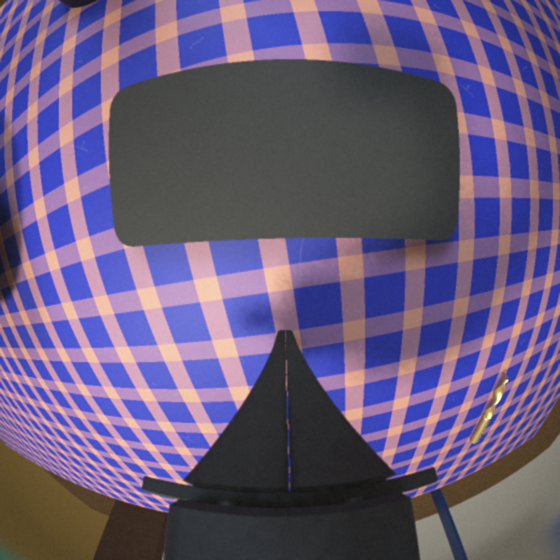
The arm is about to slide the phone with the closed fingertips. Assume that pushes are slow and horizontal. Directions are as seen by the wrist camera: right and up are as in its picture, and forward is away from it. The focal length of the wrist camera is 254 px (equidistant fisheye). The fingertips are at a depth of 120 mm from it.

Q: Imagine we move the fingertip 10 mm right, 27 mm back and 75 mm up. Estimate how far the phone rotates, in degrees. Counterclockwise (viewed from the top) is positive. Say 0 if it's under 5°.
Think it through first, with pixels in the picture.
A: The push goes from (285, 333) to (311, 157).
In the picture, it goes mostly up.
The center of mass is at (286, 144).
The push's line passes right of the center of mass.
Pushing up, right of the center of mass, turns it counterclockwise.
Answer: 11

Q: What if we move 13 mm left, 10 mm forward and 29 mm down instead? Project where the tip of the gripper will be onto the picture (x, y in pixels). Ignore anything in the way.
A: (261, 380)
